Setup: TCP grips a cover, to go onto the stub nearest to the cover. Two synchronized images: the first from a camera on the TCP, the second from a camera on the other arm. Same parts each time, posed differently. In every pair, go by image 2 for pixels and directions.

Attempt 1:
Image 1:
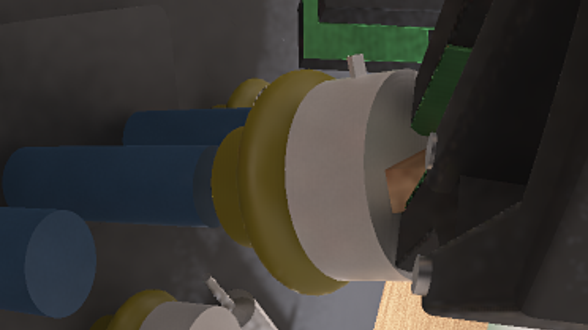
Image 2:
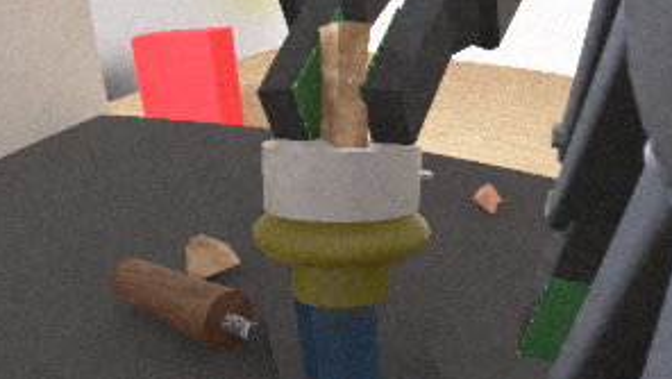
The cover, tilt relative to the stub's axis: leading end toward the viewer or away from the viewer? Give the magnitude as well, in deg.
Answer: toward, 10 degrees
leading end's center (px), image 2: (341, 291)
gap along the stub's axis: 8 mm

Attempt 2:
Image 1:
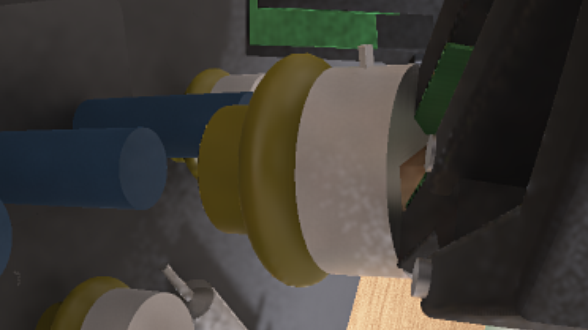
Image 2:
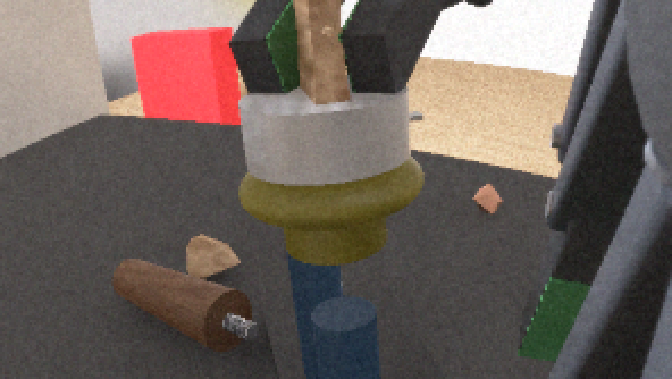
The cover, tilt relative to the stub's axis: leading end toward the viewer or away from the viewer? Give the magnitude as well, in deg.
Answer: 0 degrees
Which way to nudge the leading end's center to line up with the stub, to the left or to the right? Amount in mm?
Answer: 0 mm
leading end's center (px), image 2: (336, 242)
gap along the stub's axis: 22 mm

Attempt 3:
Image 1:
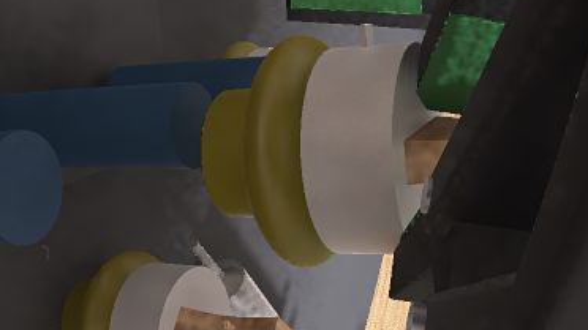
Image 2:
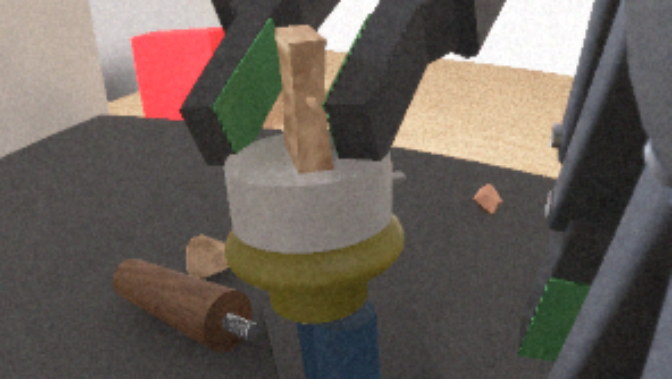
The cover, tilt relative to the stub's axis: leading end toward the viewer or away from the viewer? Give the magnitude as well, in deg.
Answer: away, 1 degree
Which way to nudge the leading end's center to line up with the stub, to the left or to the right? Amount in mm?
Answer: right, 6 mm
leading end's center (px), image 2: (319, 296)
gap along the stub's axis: 8 mm
